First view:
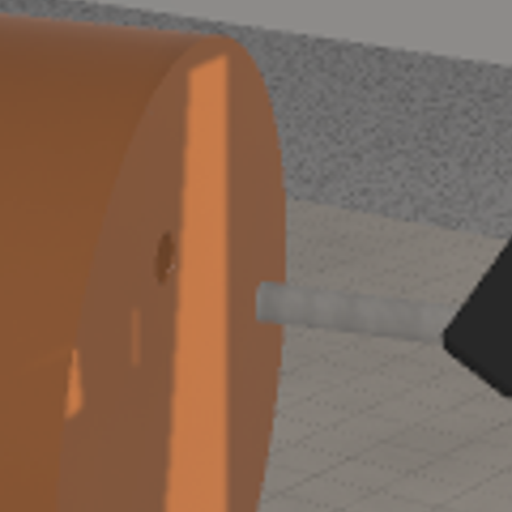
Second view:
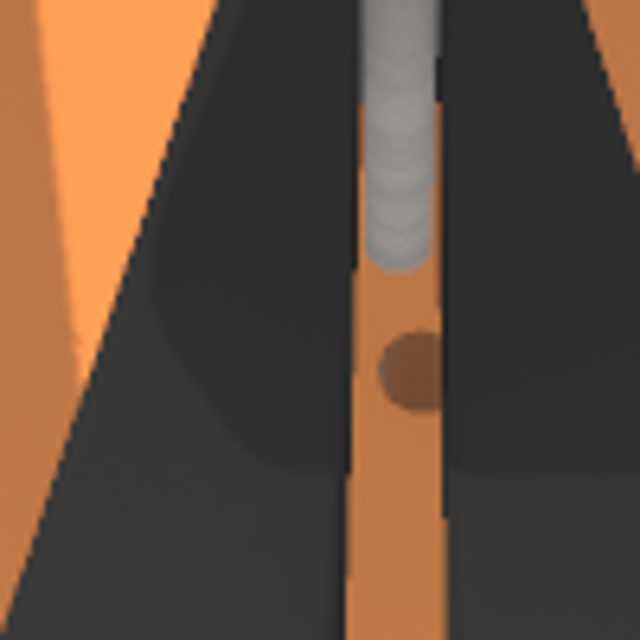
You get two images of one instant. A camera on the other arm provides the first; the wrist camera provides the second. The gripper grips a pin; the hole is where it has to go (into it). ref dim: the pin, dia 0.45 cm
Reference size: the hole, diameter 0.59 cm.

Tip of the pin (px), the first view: [260, 301]
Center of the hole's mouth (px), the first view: [165, 258]
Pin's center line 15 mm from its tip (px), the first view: [391, 317]
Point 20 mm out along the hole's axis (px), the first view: [339, 279]
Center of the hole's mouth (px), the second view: [422, 370]
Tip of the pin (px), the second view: [398, 242]
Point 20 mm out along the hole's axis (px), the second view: [425, 232]
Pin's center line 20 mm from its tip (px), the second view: [399, 90]
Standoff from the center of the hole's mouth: 10.8 mm
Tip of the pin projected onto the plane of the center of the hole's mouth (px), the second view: [397, 315]
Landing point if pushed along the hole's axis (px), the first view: [168, 289]
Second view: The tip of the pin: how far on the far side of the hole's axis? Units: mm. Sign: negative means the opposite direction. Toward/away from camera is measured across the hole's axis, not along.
4.0
